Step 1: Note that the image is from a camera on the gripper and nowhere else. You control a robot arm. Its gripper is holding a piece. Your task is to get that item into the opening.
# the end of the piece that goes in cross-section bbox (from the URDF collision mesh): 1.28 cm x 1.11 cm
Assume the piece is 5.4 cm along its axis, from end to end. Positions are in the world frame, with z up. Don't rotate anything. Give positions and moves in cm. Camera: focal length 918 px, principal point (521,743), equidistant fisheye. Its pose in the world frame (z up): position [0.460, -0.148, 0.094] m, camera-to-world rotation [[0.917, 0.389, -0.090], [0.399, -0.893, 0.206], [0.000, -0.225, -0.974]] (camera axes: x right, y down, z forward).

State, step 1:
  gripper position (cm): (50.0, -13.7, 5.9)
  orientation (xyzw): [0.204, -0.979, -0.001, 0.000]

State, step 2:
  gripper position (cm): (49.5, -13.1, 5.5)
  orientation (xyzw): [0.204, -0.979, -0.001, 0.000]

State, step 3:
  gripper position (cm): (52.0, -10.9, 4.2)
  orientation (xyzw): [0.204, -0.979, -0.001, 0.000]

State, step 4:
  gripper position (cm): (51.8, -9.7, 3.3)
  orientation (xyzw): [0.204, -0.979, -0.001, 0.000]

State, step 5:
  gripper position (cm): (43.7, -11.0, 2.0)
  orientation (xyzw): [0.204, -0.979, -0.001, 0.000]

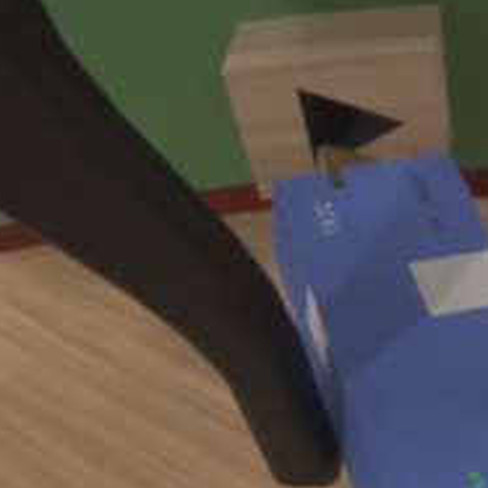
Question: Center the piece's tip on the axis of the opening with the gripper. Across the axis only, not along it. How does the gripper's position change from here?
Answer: (-0.1, -0.1, -0.2)

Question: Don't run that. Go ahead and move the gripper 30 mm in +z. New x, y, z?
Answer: (43.7, -11.0, 5.0)

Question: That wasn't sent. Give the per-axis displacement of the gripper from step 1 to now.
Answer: (-6.3, 2.7, -3.9)
